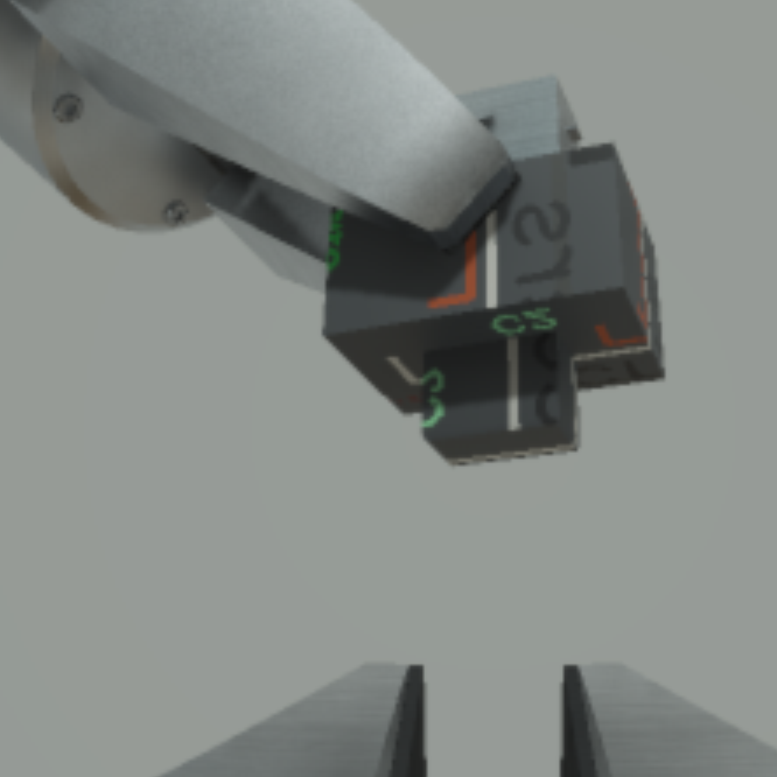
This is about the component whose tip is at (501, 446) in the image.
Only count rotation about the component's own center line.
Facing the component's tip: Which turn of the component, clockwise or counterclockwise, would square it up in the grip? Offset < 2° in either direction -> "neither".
neither
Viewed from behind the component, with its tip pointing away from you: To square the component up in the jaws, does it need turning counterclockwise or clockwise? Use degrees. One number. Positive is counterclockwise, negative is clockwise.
0.0
